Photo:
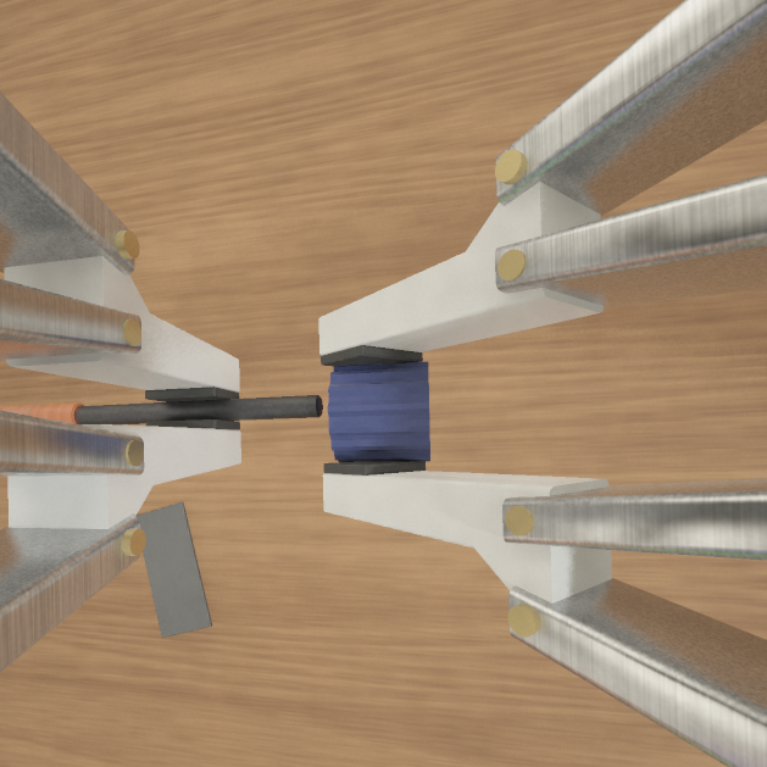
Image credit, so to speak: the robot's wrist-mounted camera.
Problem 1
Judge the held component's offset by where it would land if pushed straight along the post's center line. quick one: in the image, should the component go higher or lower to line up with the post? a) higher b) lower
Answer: a
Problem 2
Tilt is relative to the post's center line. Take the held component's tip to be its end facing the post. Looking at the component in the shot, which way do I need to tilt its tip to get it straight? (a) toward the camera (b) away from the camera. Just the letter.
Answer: b
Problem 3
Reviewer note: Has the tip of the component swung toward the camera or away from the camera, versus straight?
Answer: The tip has swung 2° toward the camera.
